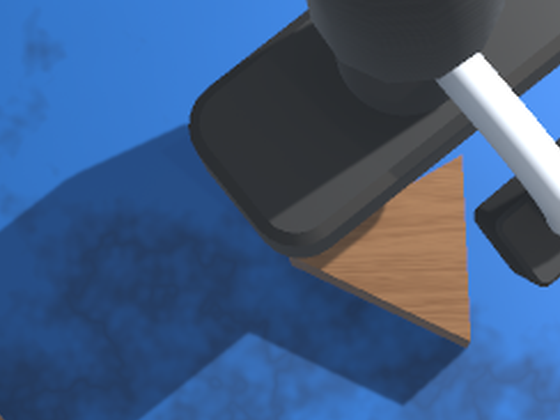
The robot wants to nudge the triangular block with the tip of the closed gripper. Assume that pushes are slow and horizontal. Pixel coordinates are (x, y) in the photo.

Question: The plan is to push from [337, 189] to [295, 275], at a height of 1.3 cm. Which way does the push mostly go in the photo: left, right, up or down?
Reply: down

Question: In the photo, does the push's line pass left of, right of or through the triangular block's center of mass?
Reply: Left of it

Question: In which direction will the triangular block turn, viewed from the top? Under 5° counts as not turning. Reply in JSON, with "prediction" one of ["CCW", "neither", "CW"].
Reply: {"prediction": "CCW"}
